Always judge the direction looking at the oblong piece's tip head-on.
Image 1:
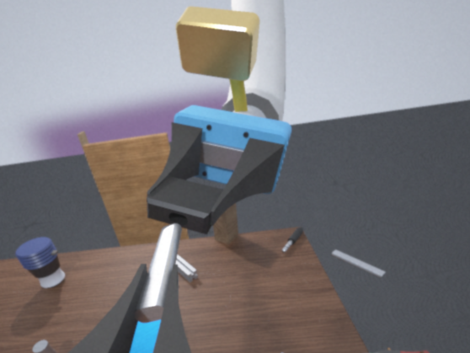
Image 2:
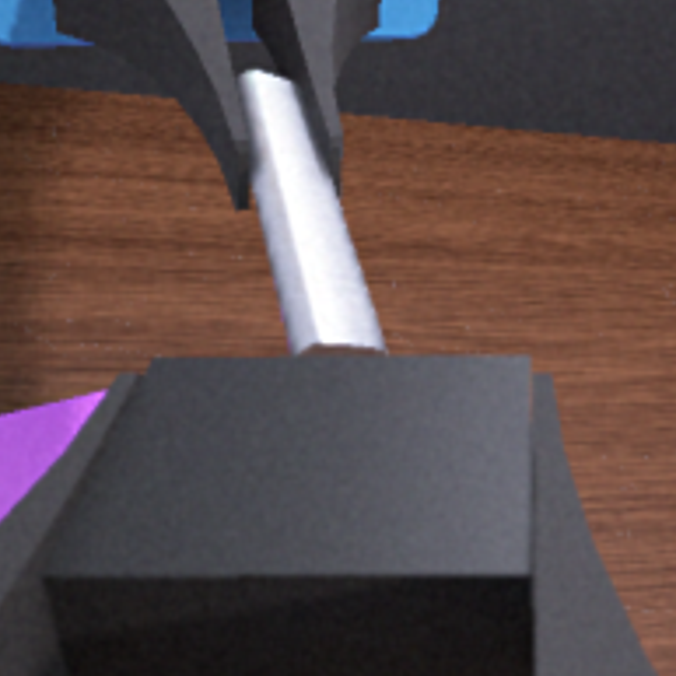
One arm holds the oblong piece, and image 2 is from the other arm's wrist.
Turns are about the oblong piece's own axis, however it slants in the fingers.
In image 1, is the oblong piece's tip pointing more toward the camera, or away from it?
away
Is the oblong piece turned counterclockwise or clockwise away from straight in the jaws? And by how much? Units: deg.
19° clockwise
